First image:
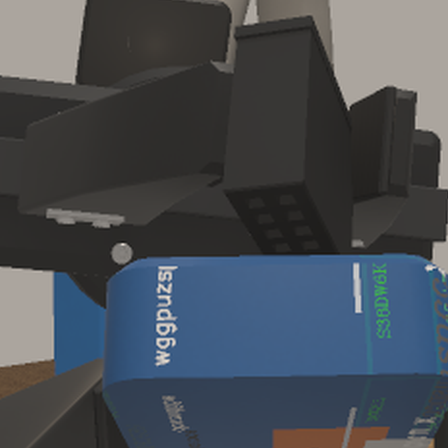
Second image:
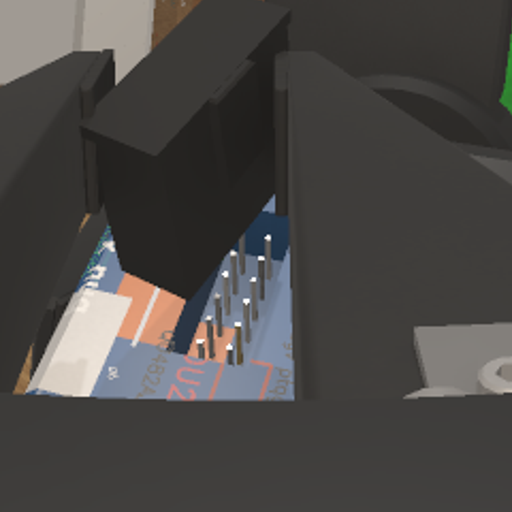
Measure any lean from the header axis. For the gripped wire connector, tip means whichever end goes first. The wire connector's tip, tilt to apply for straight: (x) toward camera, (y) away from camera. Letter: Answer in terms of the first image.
y
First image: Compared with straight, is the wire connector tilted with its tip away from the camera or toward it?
It's tilted with its tip toward the camera.
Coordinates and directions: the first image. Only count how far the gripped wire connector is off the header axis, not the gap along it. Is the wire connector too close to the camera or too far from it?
Too close
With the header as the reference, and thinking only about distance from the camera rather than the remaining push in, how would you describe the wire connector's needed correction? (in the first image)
Further from the camera
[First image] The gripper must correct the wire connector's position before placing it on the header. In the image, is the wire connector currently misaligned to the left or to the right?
To the right
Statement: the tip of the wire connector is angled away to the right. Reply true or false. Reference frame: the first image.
false
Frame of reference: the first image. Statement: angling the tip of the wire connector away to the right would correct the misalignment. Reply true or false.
true
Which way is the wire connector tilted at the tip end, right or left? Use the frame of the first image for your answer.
Left
